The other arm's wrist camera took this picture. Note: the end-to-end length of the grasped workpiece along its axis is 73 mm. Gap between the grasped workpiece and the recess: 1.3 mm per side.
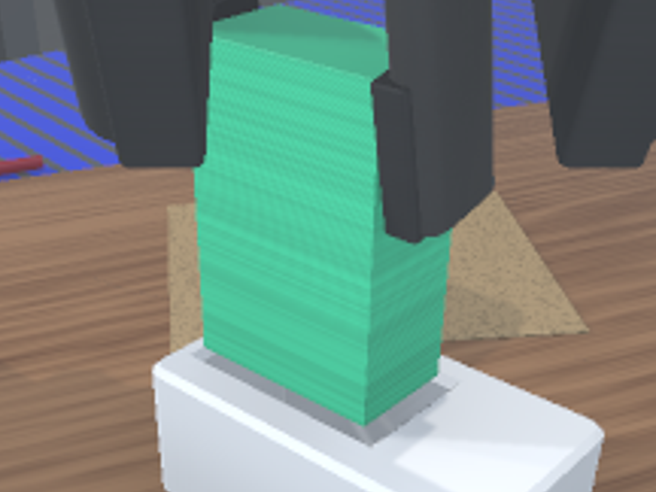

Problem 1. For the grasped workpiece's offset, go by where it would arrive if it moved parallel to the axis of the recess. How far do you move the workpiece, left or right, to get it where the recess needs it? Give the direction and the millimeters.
1.1 mm right
